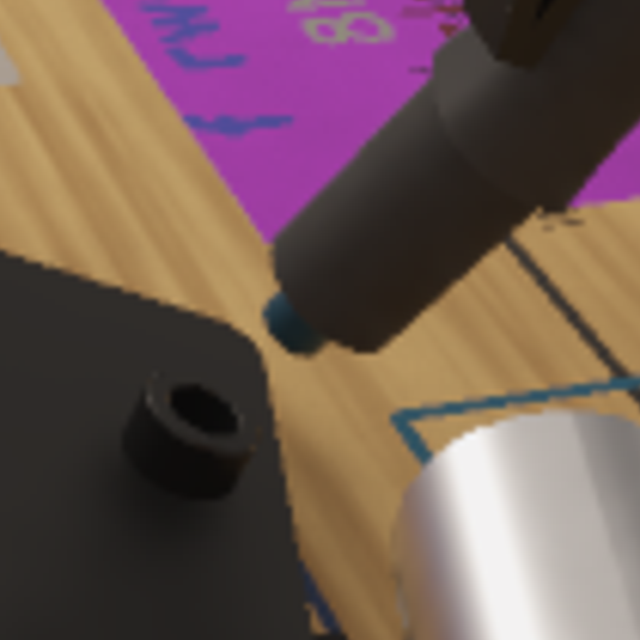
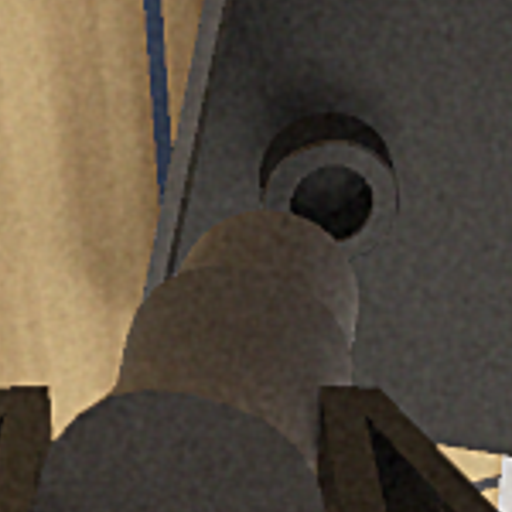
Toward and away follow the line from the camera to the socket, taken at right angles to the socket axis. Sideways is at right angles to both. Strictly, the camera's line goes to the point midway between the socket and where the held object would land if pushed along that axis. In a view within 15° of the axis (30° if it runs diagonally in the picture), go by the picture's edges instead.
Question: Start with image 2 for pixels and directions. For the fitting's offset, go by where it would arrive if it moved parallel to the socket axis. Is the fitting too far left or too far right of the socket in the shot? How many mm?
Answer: Left, 6.9 mm

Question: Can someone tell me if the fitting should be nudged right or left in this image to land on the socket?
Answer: It should be nudged right.

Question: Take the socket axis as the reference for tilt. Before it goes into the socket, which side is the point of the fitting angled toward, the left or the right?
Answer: It's angled toward the right.

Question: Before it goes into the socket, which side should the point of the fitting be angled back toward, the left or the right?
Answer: It should be angled back toward the left.

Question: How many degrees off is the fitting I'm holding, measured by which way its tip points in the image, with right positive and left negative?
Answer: 7°

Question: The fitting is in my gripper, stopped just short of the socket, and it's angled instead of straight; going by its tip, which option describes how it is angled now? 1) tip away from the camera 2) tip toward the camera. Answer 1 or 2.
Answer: 1

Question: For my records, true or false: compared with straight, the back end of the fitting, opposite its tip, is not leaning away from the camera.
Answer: True

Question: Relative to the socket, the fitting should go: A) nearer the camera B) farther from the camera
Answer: A
